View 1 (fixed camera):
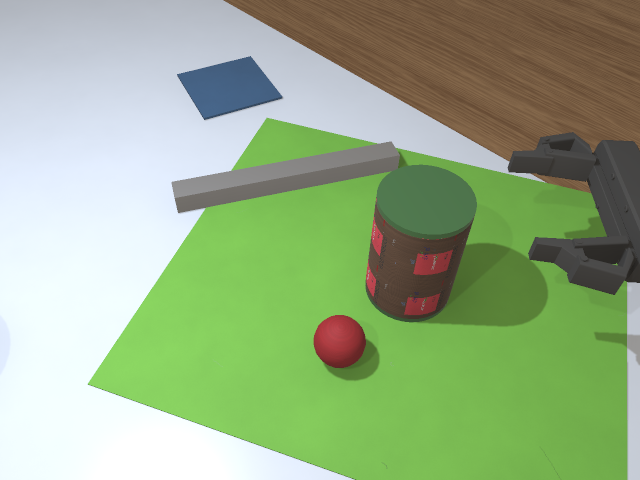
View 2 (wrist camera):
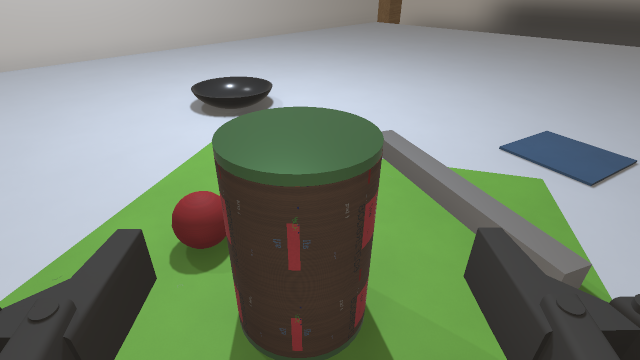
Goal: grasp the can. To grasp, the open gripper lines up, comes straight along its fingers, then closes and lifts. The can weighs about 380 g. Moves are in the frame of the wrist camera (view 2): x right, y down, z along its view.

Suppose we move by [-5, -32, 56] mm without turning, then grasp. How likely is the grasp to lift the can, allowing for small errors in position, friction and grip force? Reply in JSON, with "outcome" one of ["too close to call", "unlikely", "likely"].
{"outcome": "likely"}

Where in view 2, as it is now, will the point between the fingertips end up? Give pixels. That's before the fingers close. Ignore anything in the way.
[302, 150]

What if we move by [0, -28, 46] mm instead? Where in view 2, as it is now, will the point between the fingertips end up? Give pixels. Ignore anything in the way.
[315, 160]

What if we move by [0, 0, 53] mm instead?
[314, 227]

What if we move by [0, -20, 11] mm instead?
[312, 180]

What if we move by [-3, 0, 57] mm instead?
[308, 226]

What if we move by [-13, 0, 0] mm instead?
[262, 254]

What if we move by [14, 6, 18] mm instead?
[357, 260]

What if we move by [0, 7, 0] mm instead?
[311, 281]

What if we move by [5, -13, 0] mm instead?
[331, 207]
